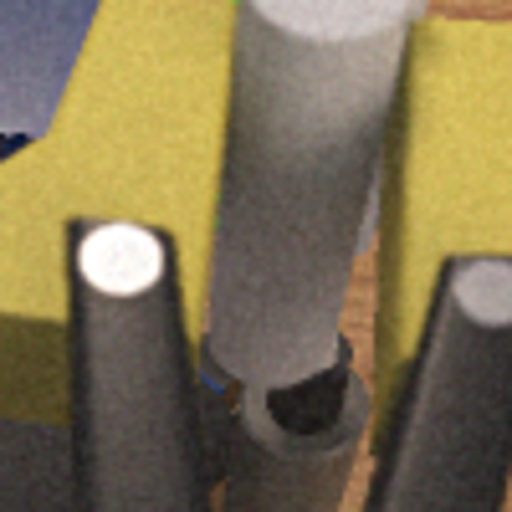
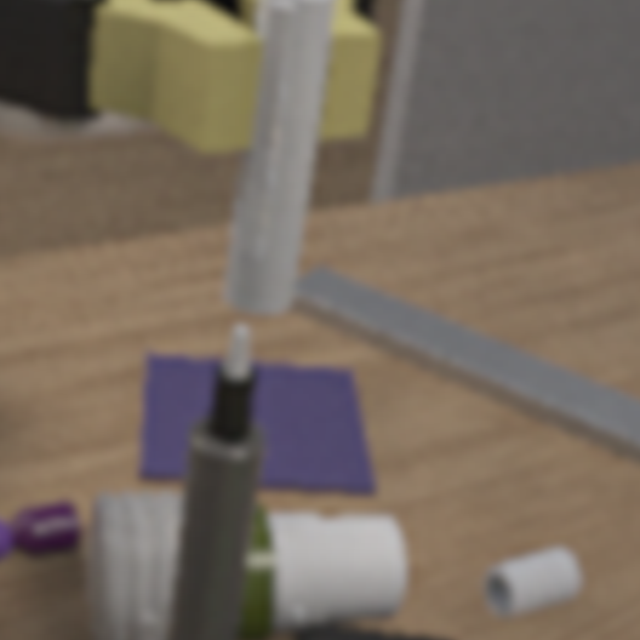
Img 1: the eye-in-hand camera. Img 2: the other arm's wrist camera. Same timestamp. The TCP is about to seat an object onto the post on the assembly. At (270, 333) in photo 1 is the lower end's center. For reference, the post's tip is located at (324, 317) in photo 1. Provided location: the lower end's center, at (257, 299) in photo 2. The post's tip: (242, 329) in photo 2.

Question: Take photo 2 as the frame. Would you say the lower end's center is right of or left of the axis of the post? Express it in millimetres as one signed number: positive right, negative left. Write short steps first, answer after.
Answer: Lower end at (257, 299), post at (242, 329)
Gap along the axis ≈ 2.9 mm
Pushed straight on, it lands at (255, 314)
Its miss has a component of 11.5 px right
Scale that way ≈ 5.95 px/mm
Offset = 11.5 / 5.95 = 1.9 mm
So: 1.9
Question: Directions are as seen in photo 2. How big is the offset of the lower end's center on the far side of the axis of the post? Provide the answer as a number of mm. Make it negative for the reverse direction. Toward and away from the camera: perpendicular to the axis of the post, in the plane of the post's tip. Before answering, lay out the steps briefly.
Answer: Photo 2: lower end at (257, 299), post at (242, 329)
Photo 1: lower end at (270, 333), post at (324, 317)
Let g be the gap along the axis, d the offset away from photo 2's camera, and s the offset to the right in photo 2
s ≈ 1.9 mm
In photo 2 it looks 5.4 mm out along the axis: 0.87 g + 0.49 d = 5.4
In photo 1 it looks -2.5 mm out along the axis: 0.46 g - 0.79 d + 0.41 s = -2.5
Solving: g = 2.9 mm, d = 5.8 mm
So: 5.8
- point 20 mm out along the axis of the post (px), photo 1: (346, 214)
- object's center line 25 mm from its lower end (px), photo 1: (292, 198)
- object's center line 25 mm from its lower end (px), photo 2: (276, 163)
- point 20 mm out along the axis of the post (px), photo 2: (256, 221)
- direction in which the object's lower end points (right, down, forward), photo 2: [-0.11, 0.90, 0.42]
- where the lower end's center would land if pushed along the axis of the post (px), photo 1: (268, 346)
